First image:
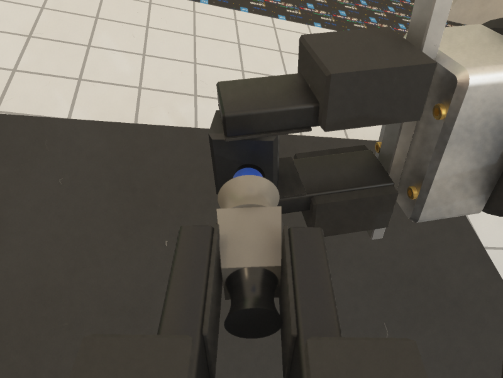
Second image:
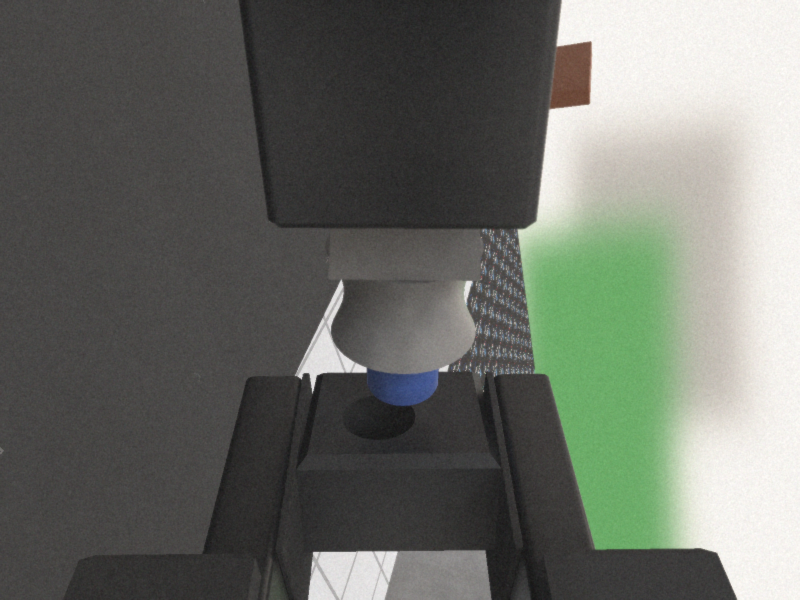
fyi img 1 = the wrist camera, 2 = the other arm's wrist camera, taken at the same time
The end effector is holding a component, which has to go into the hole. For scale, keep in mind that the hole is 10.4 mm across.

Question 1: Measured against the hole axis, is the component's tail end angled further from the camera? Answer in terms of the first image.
No

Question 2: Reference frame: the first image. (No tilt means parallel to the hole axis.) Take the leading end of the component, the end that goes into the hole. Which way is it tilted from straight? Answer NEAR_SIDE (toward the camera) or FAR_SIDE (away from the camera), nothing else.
FAR_SIDE
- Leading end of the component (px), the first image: (247, 179)
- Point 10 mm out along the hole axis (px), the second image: (377, 355)

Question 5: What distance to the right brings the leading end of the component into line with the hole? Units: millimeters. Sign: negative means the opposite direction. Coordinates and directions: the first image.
0.5

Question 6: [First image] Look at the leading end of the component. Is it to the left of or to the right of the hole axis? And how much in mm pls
0.5 mm left
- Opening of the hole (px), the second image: (378, 416)
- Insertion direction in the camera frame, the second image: [0.00, 0.91, 0.42]
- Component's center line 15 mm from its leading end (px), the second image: (403, 290)

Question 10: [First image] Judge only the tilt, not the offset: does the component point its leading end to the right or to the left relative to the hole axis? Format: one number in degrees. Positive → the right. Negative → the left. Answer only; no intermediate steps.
-7.3

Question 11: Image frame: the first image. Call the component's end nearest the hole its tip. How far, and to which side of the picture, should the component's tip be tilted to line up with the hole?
7.3° to the right
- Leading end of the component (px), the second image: (402, 382)
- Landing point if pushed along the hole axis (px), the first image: (249, 168)
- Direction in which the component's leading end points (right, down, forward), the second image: [-0.01, 0.84, 0.54]
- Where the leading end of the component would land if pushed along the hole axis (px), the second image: (402, 416)
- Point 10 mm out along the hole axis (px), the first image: (246, 195)

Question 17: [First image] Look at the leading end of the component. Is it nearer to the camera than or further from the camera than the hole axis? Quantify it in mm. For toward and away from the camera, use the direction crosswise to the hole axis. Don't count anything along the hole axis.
3.4 mm nearer

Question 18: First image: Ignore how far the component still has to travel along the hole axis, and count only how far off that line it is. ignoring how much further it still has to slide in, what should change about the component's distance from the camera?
make it farther
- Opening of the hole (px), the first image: (249, 176)
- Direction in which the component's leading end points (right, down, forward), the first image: [-0.03, -0.65, 0.76]

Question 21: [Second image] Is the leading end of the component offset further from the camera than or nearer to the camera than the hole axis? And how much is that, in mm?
0.1 mm nearer
